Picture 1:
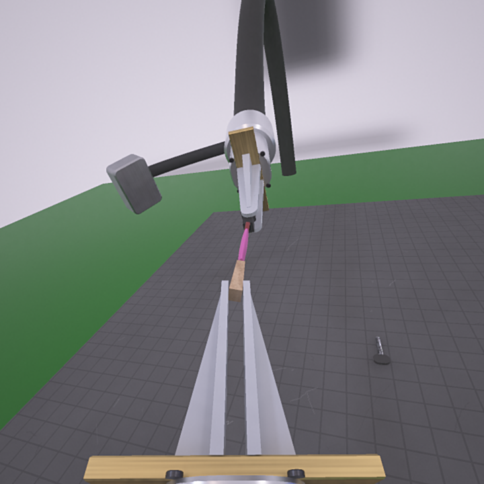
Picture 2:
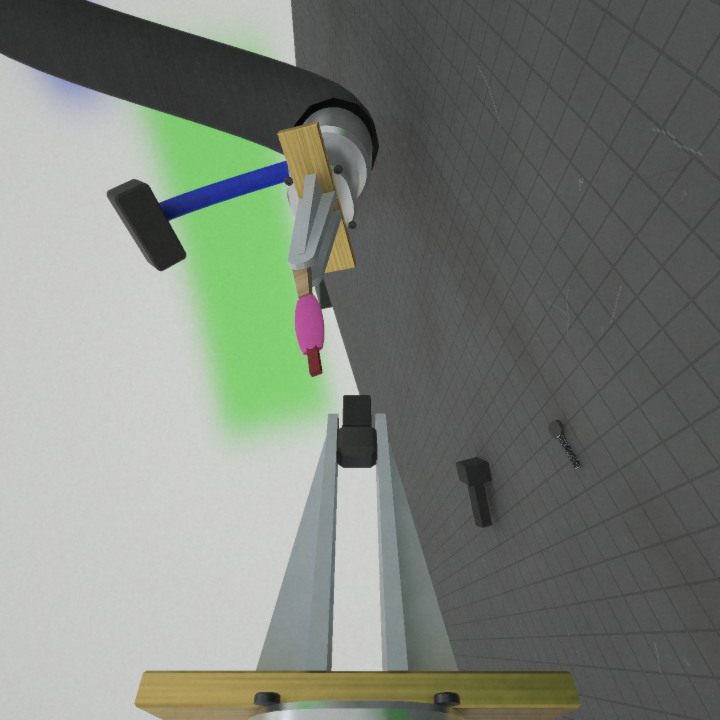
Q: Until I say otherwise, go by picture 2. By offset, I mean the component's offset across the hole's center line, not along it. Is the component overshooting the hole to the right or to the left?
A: left

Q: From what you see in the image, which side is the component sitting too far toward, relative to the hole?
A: The left

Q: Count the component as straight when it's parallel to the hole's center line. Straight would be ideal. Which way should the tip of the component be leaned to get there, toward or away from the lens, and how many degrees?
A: Toward the lens, 2.8°

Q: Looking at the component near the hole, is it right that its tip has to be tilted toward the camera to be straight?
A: Yes

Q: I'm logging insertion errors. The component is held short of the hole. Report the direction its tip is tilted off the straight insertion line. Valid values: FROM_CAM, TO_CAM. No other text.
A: FROM_CAM

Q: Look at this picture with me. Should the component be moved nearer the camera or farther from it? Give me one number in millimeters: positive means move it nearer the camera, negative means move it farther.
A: +3.4 mm

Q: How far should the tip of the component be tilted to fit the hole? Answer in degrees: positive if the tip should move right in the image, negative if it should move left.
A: -9.7°

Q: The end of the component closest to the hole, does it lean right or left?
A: It leans right.
